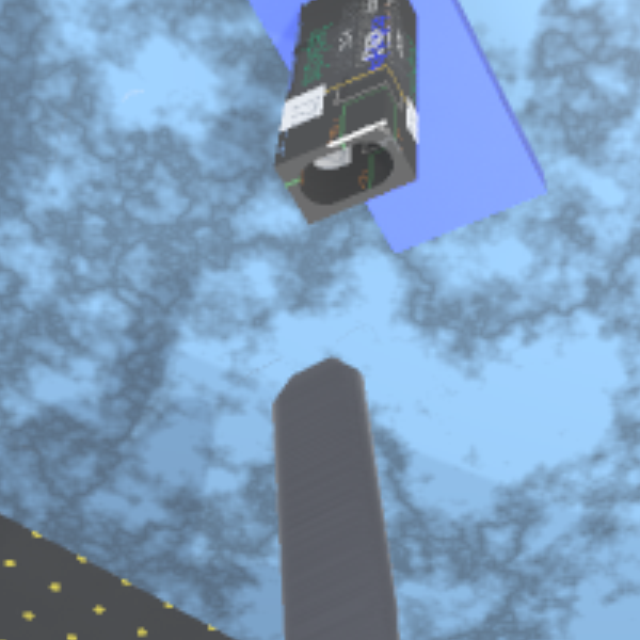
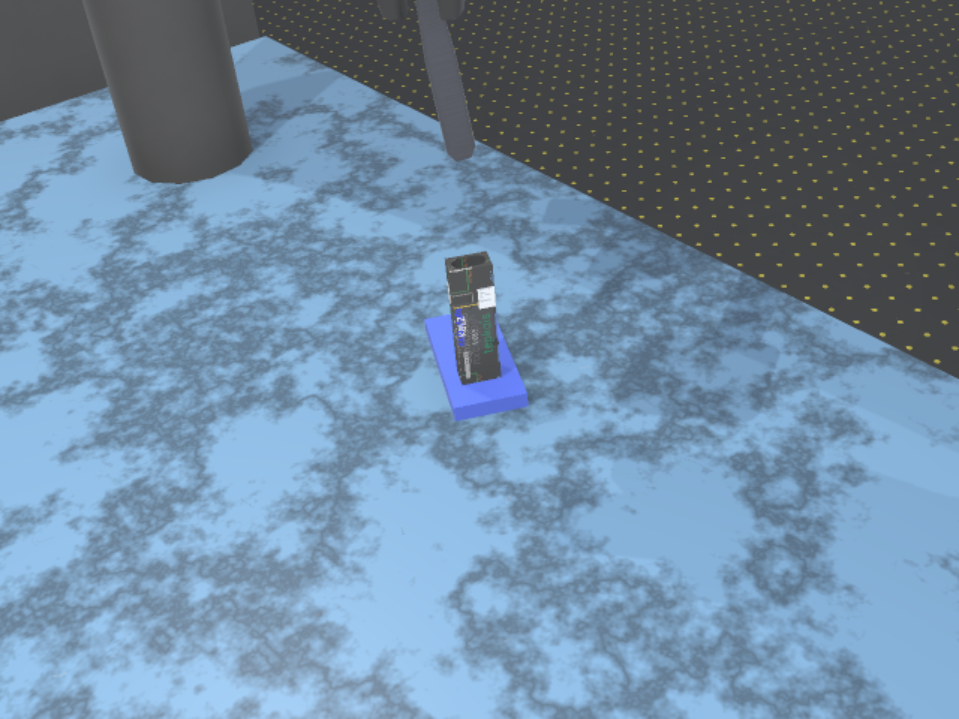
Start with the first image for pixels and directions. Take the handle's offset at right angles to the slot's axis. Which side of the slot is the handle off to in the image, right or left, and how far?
Left, 1.5 mm
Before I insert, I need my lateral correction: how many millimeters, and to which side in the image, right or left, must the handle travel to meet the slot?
1.5 mm, right
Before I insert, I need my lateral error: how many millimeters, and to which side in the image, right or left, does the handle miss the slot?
1.5 mm, left
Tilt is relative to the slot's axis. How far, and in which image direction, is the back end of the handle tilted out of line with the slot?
6.5° to the right
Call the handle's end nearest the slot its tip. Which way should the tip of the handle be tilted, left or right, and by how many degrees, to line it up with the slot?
Right, 6.5 degrees
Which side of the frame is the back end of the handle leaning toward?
Right
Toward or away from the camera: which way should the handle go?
Toward the camera
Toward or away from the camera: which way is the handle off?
Away from the camera
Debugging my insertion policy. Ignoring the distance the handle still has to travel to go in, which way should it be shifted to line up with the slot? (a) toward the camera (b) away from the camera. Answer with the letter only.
a
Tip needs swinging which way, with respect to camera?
Toward the camera.
